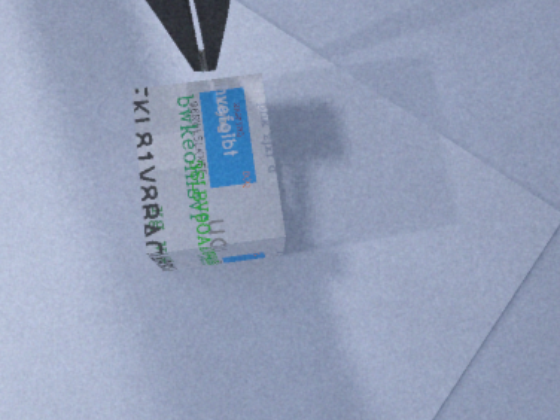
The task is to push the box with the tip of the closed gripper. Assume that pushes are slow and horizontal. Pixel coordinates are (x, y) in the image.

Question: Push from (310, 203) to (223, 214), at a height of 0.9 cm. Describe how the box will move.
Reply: It slides, and turns clockwise by about 30° (seen from above).
